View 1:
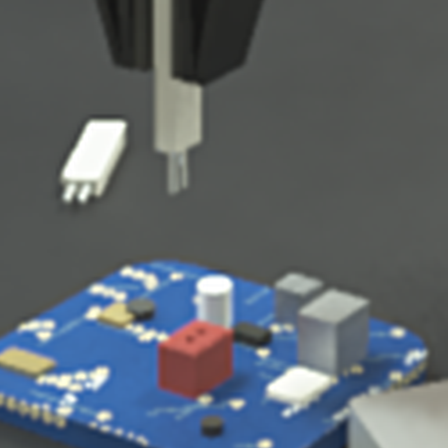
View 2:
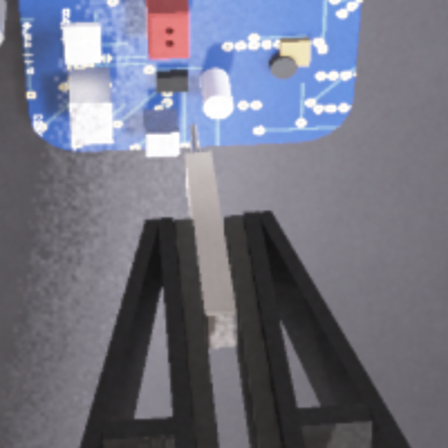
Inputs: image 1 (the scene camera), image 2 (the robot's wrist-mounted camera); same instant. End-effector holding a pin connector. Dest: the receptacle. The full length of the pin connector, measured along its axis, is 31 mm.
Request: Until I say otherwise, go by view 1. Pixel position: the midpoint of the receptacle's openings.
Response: [195, 335]

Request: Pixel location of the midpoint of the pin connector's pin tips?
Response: [178, 188]

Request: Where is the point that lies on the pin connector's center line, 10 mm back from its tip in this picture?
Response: [178, 122]

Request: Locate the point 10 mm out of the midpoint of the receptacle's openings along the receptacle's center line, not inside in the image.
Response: [196, 270]

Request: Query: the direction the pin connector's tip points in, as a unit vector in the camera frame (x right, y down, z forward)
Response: [-0.03, 0.98, 0.21]

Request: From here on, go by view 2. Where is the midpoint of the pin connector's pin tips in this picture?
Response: [193, 133]

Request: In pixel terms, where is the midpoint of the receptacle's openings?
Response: [169, 37]

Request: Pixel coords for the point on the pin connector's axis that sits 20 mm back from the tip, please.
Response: [210, 253]

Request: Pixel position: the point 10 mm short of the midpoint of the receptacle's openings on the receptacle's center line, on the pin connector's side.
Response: [173, 80]

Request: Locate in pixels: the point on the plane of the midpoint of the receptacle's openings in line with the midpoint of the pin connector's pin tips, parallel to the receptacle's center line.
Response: [180, 28]

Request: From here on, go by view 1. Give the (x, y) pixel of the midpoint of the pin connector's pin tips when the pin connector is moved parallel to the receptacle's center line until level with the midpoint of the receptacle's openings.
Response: [178, 336]

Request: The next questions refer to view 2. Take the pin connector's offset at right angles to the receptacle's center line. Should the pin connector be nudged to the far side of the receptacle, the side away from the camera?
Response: Yes

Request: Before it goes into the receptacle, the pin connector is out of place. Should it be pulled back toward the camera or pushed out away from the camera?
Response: Pushed out

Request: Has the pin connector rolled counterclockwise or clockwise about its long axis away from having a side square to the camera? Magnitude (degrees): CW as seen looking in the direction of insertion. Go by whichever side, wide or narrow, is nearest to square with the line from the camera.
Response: Can't tell exactly from this view: probably between 13° clockwise and 17° counterclockwise. I'd look again from closer, or from another side.

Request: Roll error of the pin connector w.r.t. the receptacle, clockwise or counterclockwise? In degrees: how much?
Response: Hard to tell from this view: somewhere between 15° clockwise and 15° counterclockwise. A closer look or another angle would help.

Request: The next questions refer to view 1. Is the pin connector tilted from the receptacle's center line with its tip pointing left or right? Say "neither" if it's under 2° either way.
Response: neither

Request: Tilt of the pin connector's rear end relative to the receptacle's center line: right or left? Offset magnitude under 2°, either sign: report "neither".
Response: neither
